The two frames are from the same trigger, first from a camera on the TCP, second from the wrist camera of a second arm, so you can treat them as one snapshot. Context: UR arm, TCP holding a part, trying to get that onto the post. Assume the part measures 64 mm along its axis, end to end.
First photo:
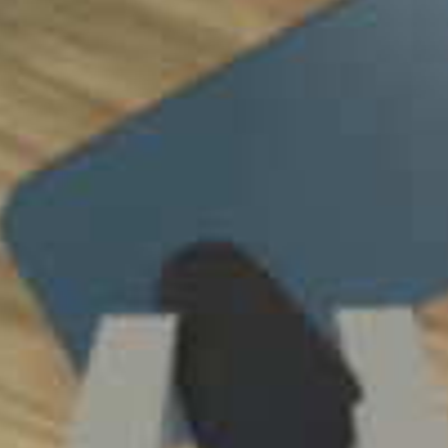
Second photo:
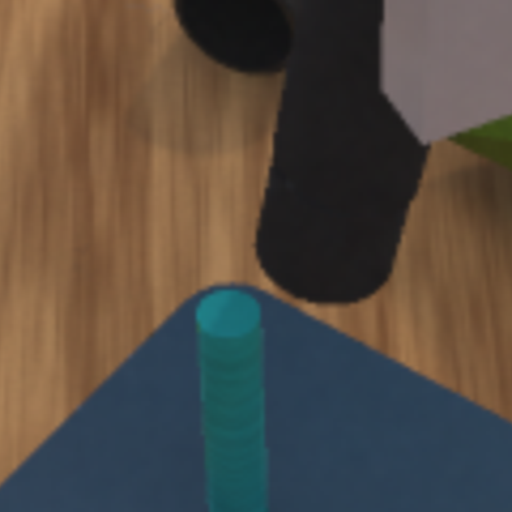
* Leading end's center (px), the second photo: [324, 251]
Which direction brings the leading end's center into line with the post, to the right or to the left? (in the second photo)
Left
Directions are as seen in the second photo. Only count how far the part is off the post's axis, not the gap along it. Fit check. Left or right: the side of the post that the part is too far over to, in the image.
Right
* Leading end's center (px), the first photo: [209, 295]
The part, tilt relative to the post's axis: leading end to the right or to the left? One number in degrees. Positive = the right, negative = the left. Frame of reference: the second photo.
-9
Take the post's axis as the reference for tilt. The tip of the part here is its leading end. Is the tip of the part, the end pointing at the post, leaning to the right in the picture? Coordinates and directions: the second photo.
No
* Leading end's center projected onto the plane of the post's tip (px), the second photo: [324, 279]
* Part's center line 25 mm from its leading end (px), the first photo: [231, 335]
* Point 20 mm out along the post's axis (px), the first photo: [206, 427]
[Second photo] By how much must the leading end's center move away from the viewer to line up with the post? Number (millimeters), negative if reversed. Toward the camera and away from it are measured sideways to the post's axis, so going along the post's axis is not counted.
-4.3
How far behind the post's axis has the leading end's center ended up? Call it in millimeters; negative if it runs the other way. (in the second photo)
4.3
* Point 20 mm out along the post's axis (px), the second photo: [221, 173]
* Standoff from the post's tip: 4.1 mm
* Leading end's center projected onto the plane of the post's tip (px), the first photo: [210, 286]
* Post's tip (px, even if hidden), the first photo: [210, 368]
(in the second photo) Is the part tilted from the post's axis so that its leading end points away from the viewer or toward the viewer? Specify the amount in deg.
4° away
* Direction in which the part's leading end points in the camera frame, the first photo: [-0.16, 0.12, 0.98]
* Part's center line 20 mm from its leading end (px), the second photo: [356, 119]
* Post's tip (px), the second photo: [228, 313]
